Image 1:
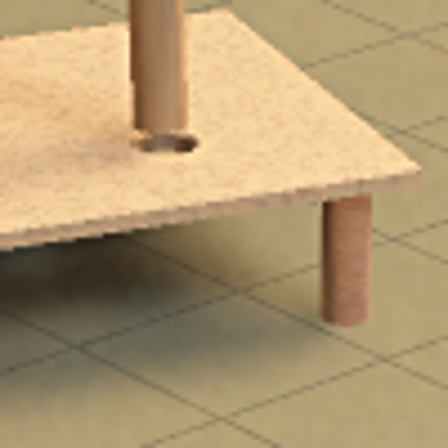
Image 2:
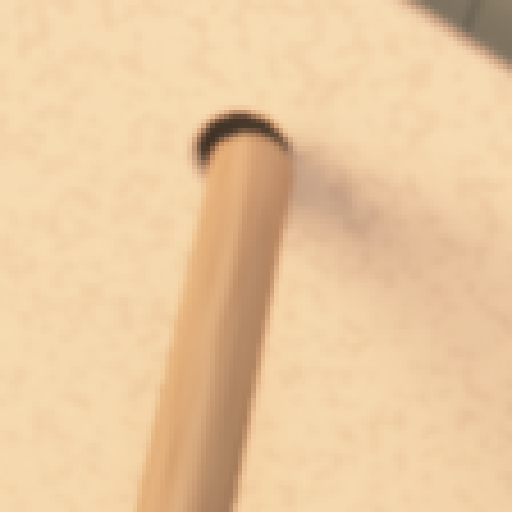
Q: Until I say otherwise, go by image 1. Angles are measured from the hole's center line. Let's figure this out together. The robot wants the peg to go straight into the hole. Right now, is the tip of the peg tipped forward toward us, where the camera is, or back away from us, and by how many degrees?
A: Forward toward us, 5 degrees.
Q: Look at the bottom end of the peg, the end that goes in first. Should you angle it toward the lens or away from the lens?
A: away
